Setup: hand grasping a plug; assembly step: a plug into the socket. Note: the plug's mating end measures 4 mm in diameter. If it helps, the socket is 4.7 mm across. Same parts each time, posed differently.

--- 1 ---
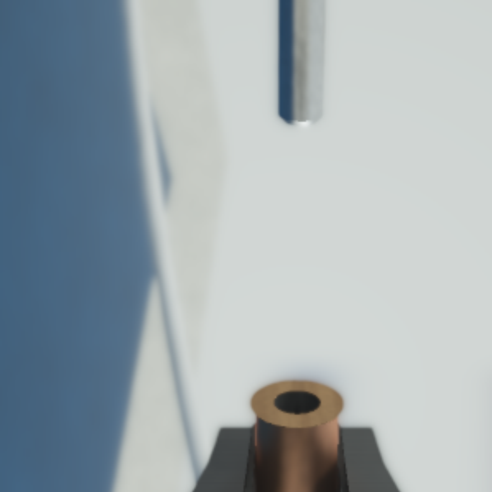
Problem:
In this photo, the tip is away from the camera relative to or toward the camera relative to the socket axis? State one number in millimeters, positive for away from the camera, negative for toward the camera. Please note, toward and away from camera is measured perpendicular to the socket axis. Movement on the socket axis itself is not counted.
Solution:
0
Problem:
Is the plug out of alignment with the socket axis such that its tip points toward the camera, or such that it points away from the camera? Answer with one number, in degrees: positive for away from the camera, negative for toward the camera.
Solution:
0
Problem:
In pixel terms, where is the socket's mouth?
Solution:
(297, 402)
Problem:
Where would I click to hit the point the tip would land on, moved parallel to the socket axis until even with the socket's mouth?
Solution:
(297, 402)
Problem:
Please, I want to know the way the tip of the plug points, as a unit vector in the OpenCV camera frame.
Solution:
[-0.01, 0.87, 0.50]

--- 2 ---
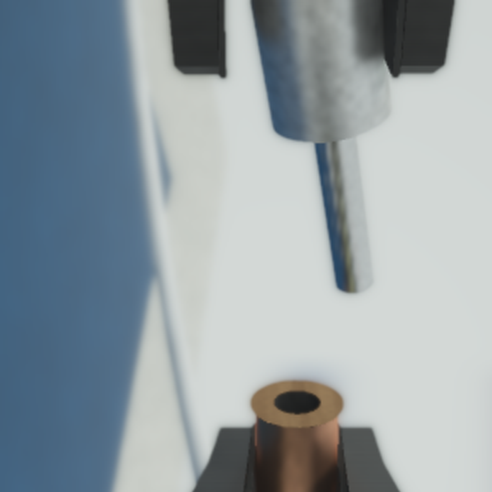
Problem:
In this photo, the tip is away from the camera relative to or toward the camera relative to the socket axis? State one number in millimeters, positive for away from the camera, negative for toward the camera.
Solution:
5
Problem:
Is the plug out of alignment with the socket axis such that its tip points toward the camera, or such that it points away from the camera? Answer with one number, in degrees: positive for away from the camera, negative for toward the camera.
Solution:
9
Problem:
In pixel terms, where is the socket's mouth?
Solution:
(297, 402)
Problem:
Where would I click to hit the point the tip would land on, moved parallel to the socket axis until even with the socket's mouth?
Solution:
(351, 378)
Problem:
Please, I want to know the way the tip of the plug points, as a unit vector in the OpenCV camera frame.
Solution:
[0.15, 0.77, 0.62]

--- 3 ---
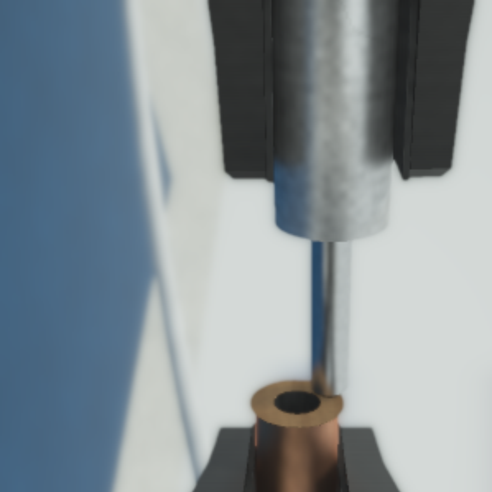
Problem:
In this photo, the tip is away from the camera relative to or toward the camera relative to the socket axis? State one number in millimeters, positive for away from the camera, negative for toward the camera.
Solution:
2
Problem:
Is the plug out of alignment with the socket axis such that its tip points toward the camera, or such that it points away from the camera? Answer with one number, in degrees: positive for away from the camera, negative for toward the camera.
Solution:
-1
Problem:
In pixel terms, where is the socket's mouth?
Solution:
(297, 402)
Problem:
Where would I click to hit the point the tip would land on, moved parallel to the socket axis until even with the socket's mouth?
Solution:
(329, 392)
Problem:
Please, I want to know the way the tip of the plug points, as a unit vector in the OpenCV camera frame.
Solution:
[0.00, 0.87, 0.49]

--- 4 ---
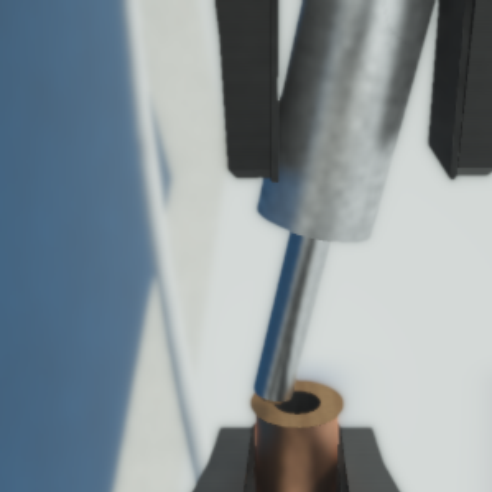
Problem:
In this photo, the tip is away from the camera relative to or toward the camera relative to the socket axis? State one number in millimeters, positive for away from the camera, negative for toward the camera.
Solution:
-2
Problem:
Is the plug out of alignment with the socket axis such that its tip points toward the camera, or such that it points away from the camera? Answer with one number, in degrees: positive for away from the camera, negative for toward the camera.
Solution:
-4
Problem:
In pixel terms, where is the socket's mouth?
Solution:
(297, 402)
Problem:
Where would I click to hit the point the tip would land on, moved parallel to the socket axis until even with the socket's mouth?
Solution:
(271, 411)
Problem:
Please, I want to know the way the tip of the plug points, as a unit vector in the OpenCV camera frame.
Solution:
[-0.23, 0.88, 0.42]

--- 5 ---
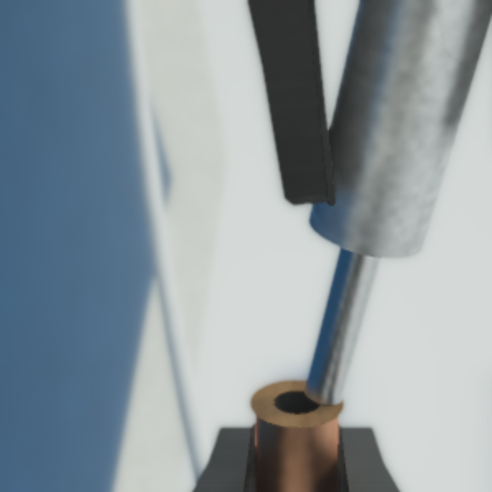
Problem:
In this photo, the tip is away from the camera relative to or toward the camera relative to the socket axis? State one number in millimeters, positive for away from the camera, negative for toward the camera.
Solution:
0
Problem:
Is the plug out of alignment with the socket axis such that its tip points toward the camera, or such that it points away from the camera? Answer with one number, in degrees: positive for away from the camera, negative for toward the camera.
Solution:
1
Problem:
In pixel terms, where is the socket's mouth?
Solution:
(297, 402)
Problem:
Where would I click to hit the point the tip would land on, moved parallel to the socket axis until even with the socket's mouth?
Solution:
(322, 402)
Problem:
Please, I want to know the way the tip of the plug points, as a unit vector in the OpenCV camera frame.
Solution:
[-0.21, 0.84, 0.51]

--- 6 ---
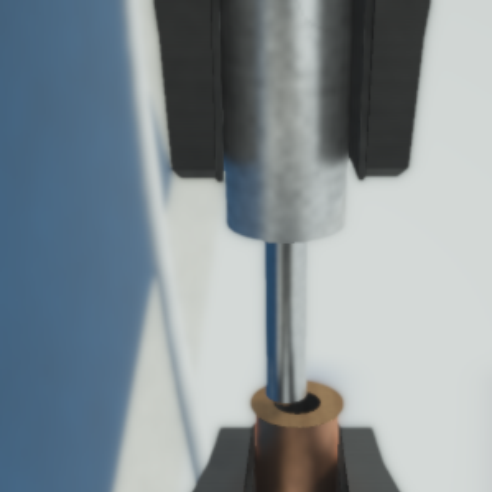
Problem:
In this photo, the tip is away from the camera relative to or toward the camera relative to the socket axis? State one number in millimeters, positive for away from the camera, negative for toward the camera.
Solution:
-1
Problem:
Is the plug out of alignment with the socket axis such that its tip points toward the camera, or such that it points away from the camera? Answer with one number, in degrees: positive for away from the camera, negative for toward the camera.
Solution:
-1
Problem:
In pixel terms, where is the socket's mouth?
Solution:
(297, 402)
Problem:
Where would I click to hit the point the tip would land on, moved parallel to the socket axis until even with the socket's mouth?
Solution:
(286, 409)
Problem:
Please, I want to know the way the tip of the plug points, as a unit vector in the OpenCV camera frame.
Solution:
[-0.01, 0.87, 0.48]

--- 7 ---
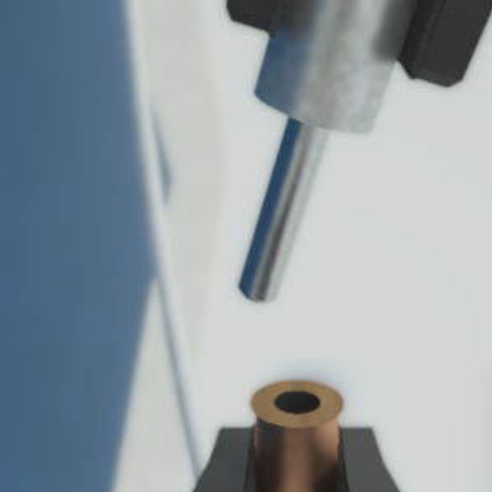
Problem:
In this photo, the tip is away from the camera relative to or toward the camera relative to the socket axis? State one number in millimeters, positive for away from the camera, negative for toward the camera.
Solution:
0
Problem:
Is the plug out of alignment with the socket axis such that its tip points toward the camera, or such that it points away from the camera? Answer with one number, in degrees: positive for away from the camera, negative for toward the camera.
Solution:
-1
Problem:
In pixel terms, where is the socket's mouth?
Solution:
(297, 402)
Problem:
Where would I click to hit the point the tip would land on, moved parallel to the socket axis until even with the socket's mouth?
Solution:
(257, 404)
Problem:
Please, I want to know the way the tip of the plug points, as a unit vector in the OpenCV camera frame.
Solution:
[-0.29, 0.84, 0.46]
